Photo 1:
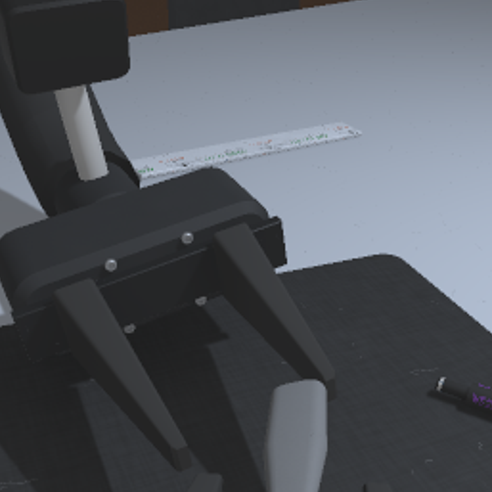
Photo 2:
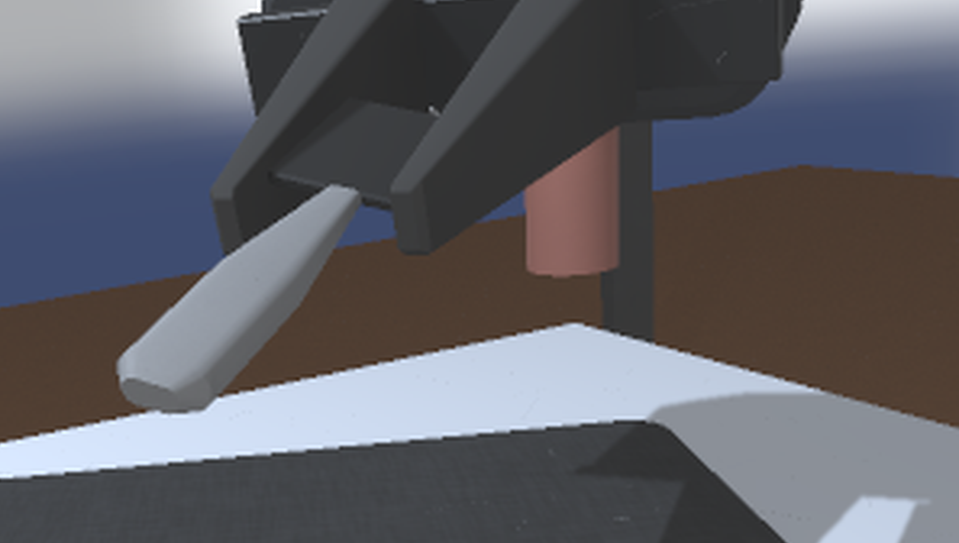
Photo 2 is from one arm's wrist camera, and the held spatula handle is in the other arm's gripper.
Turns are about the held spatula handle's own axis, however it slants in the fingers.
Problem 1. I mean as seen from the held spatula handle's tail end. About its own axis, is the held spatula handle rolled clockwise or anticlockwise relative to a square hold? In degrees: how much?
Anticlockwise, 15 degrees
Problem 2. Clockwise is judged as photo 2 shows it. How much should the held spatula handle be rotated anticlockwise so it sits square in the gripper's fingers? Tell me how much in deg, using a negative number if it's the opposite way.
15
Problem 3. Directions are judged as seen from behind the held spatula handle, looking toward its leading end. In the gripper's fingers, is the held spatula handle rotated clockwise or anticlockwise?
Anticlockwise
